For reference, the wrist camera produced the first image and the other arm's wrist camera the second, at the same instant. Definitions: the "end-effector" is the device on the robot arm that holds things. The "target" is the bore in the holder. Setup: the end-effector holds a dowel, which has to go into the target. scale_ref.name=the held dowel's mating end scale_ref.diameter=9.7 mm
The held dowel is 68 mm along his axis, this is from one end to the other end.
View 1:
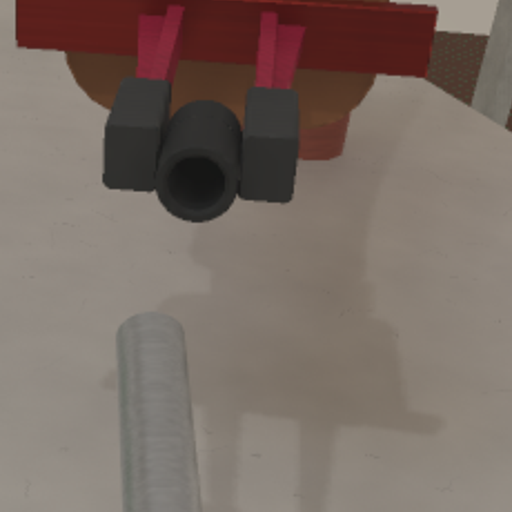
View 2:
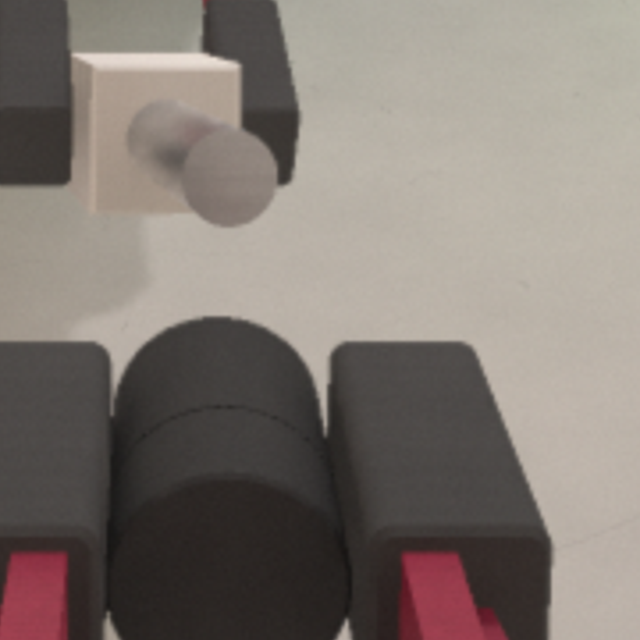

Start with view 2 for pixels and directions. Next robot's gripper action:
Swing the dowel's back end 10° to the right and 11° nearer to the camera, pivoting on its leading end. Move the dowel 3 mm to the left and 1 mm nearer to the camera. Then guide it straight in.
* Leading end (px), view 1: (150, 337)
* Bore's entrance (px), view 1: (196, 185)
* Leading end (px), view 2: (229, 178)
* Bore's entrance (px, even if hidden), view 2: (216, 410)
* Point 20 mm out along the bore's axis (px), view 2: (209, 303)
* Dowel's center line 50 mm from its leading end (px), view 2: (154, 132)
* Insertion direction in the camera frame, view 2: [0.00, 0.20, -0.98]
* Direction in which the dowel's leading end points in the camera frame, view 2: [0.15, 0.00, -0.99]
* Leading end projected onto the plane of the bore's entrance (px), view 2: (257, 416)
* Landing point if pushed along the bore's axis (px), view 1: (179, 186)
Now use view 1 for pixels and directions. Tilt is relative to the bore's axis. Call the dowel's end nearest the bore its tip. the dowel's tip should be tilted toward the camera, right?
no
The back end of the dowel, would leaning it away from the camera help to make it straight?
No
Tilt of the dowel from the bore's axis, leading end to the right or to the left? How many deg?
Left, 10°
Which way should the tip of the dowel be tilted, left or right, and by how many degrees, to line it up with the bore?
Right, 10 degrees
